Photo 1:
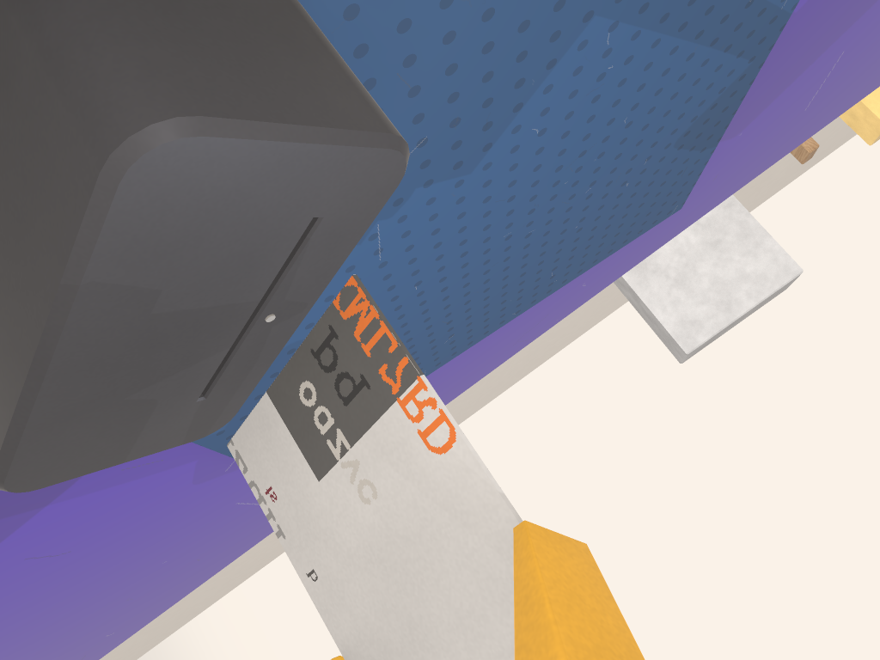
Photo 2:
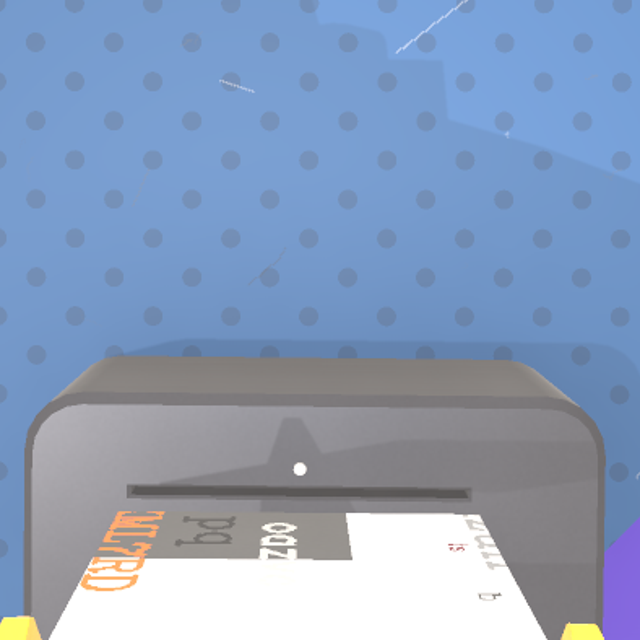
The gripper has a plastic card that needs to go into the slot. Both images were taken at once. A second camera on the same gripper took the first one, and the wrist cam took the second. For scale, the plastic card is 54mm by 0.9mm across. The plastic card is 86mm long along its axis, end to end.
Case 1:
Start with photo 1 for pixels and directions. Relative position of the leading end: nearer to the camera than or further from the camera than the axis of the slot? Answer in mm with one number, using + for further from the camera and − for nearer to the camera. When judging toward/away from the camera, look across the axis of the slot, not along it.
0.0
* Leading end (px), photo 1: (283, 369)
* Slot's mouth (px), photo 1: (252, 320)
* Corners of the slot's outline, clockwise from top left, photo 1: (311, 223), (317, 223), (206, 396), (200, 397)
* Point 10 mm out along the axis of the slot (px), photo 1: (278, 362)
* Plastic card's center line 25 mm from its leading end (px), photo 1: (353, 485)
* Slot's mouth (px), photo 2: (299, 493)
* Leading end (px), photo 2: (298, 515)
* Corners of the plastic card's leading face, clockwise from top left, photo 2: (127, 510), (469, 513), (469, 519), (127, 516)
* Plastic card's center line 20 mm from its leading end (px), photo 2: (298, 562)
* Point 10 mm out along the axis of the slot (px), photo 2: (299, 512)
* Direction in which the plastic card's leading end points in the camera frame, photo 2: [0.00, -0.02, 1.00]
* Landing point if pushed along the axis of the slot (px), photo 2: (298, 492)
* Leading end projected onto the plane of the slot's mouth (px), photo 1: (253, 319)
